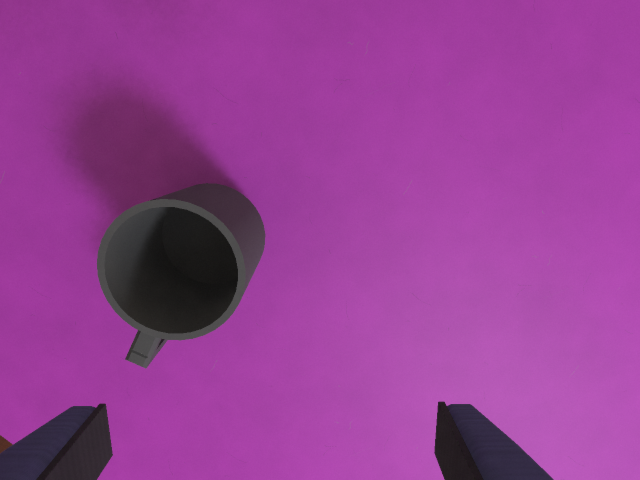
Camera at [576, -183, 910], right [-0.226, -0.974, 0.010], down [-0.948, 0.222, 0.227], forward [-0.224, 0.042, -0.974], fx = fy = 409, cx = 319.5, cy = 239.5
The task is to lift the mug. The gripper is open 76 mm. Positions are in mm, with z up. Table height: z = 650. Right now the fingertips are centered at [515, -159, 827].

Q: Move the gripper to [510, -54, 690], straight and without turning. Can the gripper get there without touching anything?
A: No.

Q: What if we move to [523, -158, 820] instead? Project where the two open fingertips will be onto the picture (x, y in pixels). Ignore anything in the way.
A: [108, 382] and [417, 381]
